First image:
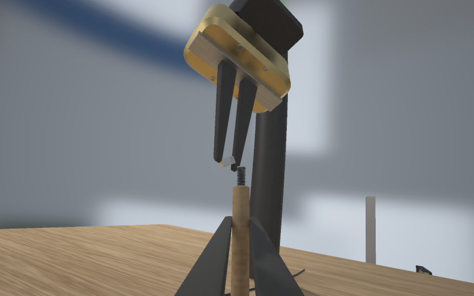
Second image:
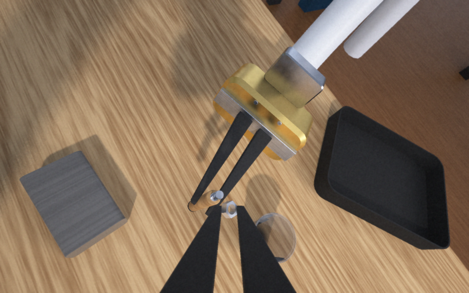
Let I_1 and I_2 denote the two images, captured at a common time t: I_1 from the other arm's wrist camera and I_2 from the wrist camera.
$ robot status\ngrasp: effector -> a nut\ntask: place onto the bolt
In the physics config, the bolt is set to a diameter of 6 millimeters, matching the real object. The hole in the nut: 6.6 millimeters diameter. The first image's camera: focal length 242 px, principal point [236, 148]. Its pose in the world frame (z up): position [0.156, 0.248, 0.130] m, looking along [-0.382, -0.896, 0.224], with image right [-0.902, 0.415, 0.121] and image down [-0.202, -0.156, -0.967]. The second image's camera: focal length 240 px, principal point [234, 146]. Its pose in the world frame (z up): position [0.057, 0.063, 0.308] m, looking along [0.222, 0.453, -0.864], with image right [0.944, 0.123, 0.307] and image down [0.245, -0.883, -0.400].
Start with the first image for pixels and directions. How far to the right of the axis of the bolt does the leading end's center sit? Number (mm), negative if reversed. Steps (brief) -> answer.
Leading end at [228, 165], bolt at [241, 166]
Gap along the axis ≈ 1.8 mm
Pushed straight on, it lands at [227, 168]
Its miss has a component of 13.5 px to the left
Scale that way ≈ 1.51 px/mm
Offset = 13.5 / 1.51 = 8.9 mm
Final answer: -8.9
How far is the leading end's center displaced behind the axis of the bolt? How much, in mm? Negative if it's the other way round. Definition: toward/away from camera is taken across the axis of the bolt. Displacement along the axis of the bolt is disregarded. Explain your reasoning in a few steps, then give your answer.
The first image: leading end at [228, 165], bolt at [241, 166]
The second image: leading end at [226, 209], bolt at [219, 194]
Let g be the gap along the axis, d the offset away from the first image's camera, and s the offset to the right in the first image
s ≈ -8.9 mm
In the first image it looks 0.8 mm out along the axis: 0.98 g - 0.18 d - 0.01 s = 0.8
In the second image it looks 0.6 mm out along the axis: 0.34 g - 0.8 d - 0.5 s = 0.6
Solving: g = 1.7 mm, d = 5.6 mm
Final answer: 5.6
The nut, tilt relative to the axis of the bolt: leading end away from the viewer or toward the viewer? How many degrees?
11 degrees away
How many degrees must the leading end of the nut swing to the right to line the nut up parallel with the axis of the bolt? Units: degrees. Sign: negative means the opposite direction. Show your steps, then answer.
Leading end at [228, 165]
10 mm back along its center line: [223, 151]
If it were straight, that would be at [228, 151]
The difference has a component of 4.9 px to the left
At about 1.47 px/mm, that's 4.9 / 1.47 = 3.3 mm
Its rear end leans asin(3.3 / 10) = 19° that way, so its leading end points to the right
Final answer: -19
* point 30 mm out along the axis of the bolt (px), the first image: [241, 123]
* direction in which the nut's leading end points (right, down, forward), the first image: [0.31, 0.95, -0.07]
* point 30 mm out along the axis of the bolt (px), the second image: [236, 187]
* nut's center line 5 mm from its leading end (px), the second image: [231, 209]
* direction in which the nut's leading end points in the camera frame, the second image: [-0.69, 0.21, 0.69]
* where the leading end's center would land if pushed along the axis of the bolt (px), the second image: [225, 209]
